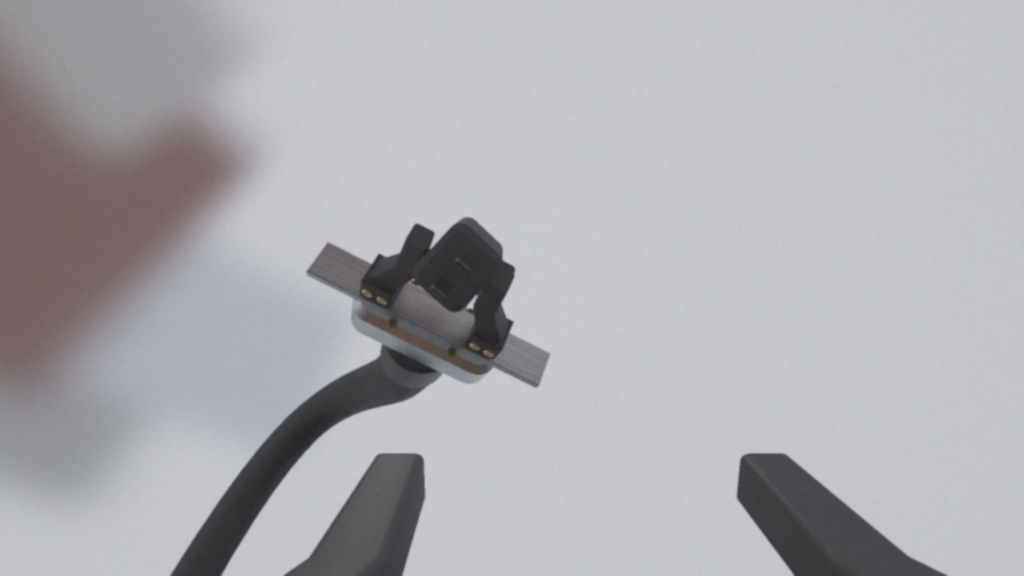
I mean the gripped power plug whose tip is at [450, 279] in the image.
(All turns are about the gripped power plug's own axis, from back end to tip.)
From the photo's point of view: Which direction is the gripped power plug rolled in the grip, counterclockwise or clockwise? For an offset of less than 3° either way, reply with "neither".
Clockwise

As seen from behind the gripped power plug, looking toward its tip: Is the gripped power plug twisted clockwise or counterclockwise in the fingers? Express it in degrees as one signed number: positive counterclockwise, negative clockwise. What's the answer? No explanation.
16

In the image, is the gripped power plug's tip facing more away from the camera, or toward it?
Toward

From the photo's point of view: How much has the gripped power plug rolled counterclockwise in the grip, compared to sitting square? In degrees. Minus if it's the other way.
-16
